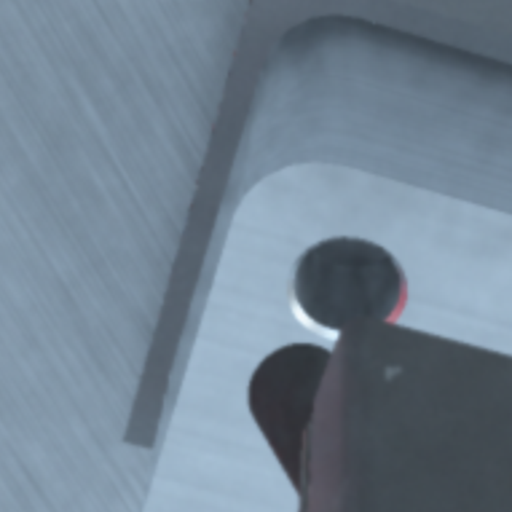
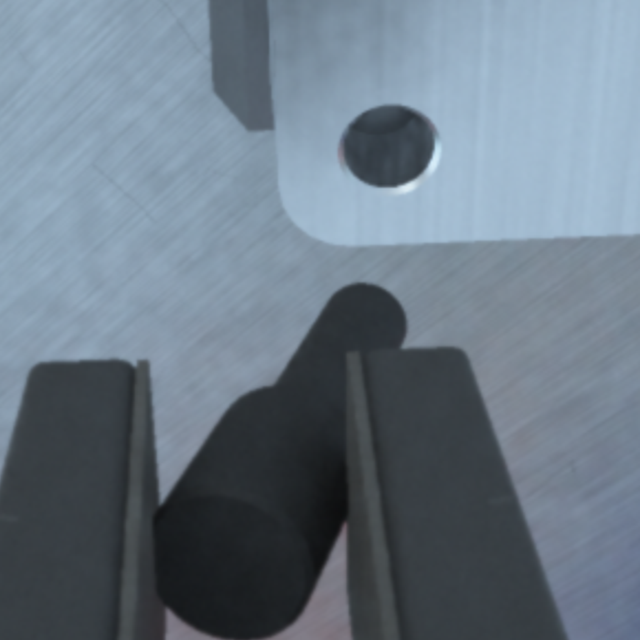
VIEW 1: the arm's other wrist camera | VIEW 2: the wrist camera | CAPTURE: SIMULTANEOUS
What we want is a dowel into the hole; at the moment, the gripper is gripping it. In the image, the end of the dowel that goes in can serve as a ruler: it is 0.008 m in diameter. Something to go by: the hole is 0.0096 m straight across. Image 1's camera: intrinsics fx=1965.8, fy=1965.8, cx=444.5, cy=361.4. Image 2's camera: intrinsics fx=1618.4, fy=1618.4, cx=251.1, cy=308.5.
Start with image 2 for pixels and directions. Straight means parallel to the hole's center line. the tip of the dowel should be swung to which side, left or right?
left
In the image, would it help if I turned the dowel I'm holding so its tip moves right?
No
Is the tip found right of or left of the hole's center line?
left
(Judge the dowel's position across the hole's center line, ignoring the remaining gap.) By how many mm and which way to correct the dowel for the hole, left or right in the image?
5.0 mm right
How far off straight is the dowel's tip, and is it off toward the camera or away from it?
15°, away from the camera
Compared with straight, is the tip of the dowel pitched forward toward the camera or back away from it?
The tip is pitched back away from the camera.
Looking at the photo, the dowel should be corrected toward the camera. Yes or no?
Yes
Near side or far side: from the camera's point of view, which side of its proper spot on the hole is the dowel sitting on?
Far side
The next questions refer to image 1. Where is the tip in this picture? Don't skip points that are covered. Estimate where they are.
[296, 388]
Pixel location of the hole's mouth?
[347, 289]
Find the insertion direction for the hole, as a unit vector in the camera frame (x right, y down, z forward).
[0.00, -0.53, 0.85]
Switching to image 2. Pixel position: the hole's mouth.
[389, 151]
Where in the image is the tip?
[366, 320]
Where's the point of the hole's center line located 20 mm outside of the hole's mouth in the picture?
[409, 253]
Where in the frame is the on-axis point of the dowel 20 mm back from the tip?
[316, 408]
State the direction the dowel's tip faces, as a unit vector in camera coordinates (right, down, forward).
[0.27, -0.36, 0.89]
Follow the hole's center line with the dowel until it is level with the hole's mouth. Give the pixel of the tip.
[347, 188]
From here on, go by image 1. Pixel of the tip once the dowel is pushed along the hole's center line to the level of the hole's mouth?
[314, 235]
